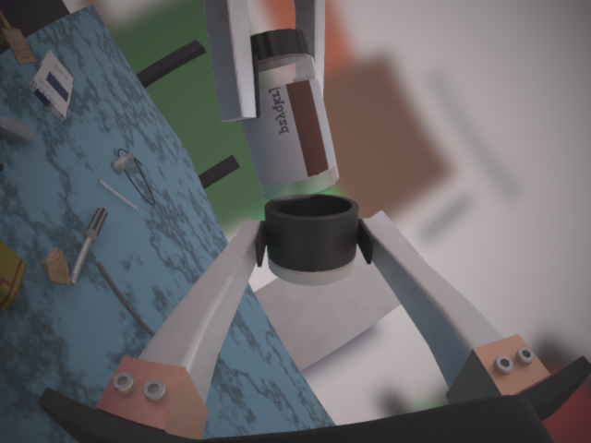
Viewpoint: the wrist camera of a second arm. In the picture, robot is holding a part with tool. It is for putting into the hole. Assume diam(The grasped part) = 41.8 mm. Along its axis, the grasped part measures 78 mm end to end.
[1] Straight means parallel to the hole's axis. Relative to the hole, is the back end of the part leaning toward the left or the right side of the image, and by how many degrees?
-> Toward the left side, 12 degrees

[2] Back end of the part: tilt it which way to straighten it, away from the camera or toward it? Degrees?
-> Away from the camera, 8°

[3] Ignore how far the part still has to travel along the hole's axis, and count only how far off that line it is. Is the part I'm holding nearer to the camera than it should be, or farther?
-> It's farther than it should be.

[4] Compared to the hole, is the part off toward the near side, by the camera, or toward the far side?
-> Toward the far side, 3 mm.

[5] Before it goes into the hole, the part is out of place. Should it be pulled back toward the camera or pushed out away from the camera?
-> Pulled back

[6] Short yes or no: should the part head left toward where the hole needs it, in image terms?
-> No
